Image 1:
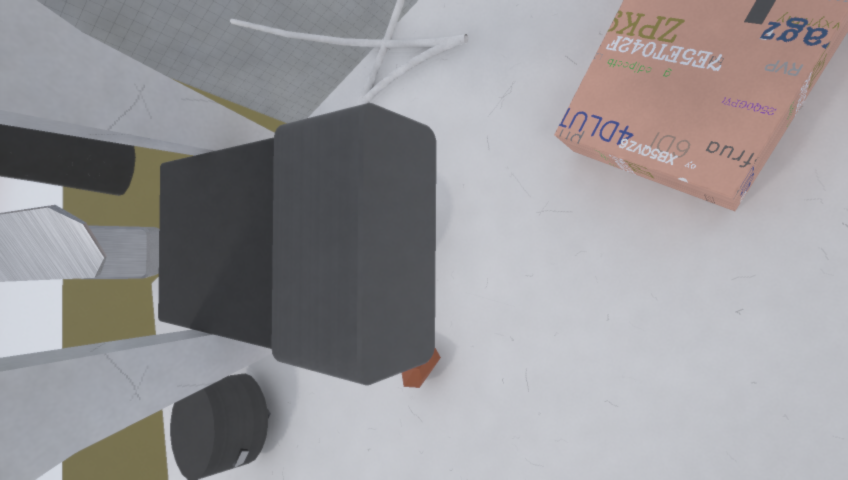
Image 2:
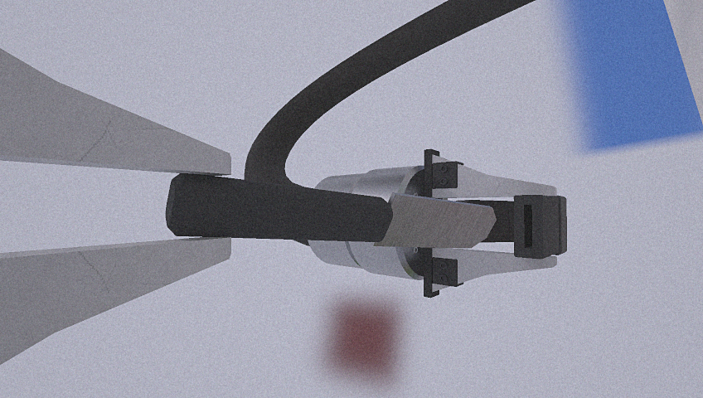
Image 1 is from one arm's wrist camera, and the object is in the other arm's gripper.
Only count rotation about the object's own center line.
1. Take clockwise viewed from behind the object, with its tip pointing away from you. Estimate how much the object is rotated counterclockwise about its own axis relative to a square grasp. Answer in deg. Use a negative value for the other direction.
-29
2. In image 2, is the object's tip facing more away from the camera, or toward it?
away
